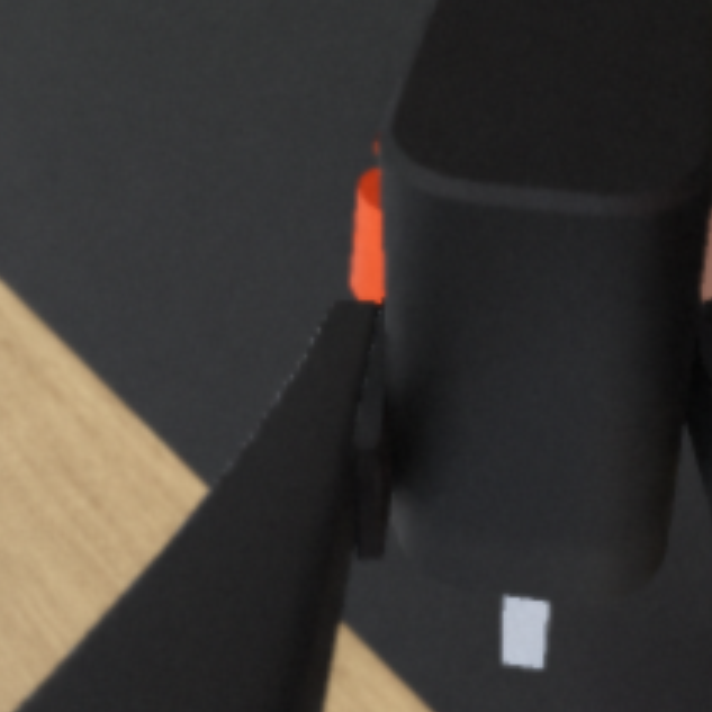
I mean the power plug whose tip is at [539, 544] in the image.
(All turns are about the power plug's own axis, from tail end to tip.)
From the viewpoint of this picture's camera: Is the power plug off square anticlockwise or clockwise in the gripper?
Clockwise

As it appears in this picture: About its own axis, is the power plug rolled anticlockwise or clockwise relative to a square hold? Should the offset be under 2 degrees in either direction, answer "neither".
Clockwise

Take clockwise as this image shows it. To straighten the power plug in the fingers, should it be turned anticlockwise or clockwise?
Anticlockwise
